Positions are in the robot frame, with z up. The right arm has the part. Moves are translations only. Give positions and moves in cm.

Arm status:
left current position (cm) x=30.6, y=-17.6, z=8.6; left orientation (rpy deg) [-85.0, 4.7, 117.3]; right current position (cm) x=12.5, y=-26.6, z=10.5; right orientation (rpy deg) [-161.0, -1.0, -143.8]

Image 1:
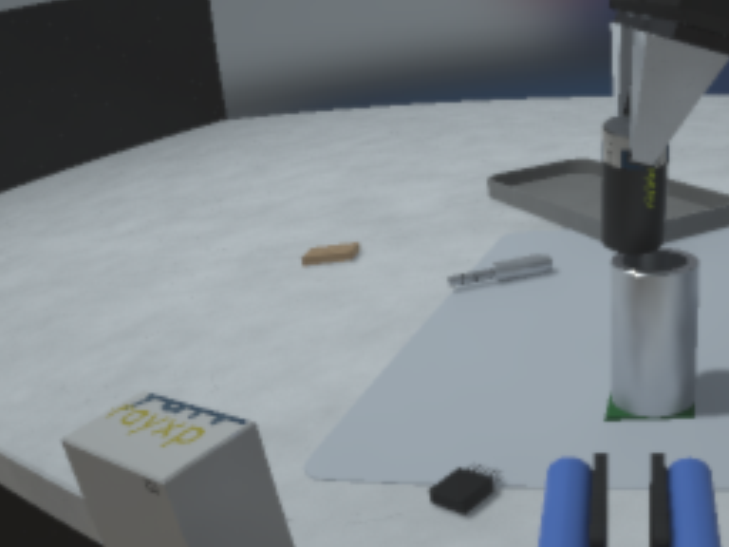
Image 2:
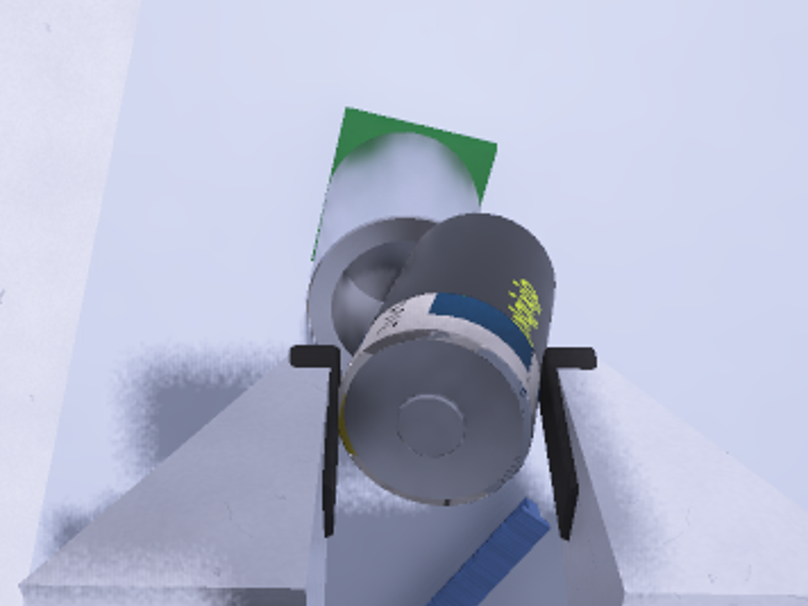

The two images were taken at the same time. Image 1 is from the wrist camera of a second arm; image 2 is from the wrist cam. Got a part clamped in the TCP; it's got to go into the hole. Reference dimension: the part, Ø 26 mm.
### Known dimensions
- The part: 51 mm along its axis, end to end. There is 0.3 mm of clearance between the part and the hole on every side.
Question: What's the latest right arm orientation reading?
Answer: [-161.0, -1.0, -143.8]
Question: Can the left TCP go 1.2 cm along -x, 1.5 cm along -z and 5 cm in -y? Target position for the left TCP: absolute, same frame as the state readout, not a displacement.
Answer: x=29.4, y=-22.6, z=7.1
